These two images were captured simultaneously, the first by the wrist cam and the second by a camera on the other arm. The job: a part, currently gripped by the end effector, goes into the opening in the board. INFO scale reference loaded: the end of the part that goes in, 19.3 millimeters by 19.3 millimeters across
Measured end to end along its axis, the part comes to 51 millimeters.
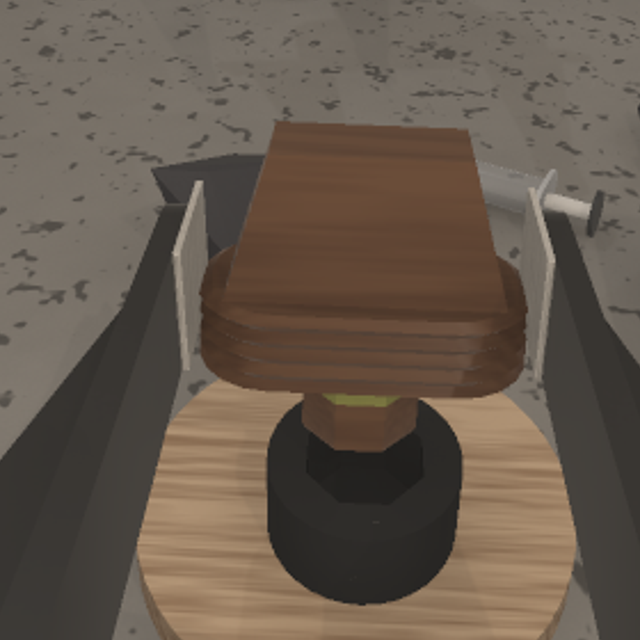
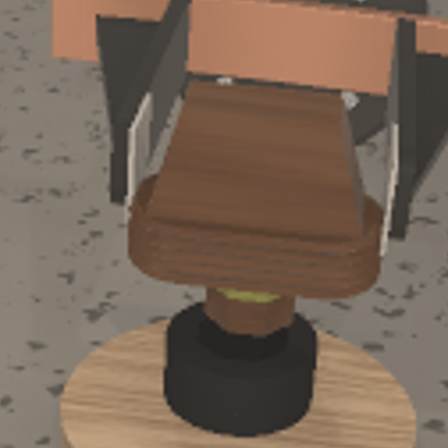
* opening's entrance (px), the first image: (365, 455)
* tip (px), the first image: (358, 413)
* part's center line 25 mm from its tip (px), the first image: (364, 288)
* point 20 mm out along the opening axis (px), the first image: (369, 367)
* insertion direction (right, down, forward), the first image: [-0.04, 0.90, 0.43]
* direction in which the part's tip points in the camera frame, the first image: [-0.04, 0.94, 0.33]
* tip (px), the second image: (250, 309)
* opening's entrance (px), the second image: (242, 335)
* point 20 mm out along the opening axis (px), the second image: (248, 257)
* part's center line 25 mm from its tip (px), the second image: (256, 213)
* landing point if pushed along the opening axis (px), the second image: (247, 340)
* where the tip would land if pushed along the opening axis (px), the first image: (357, 447)
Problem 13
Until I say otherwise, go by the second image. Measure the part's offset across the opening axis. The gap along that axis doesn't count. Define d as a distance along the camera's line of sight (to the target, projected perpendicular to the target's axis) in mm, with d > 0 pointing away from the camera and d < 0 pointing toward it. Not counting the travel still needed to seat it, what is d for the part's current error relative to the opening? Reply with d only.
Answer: -1.7
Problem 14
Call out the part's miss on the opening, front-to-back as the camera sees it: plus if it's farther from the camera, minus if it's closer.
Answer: -1.7 mm
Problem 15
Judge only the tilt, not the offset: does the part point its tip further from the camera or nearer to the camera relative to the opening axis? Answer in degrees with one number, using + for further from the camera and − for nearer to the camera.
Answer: 6
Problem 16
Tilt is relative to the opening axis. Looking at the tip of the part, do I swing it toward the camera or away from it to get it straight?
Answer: Toward
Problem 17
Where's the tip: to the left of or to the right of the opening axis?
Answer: right
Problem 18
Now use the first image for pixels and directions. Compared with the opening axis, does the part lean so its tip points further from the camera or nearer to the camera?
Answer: nearer
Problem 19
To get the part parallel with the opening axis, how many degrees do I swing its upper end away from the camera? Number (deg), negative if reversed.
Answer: -6
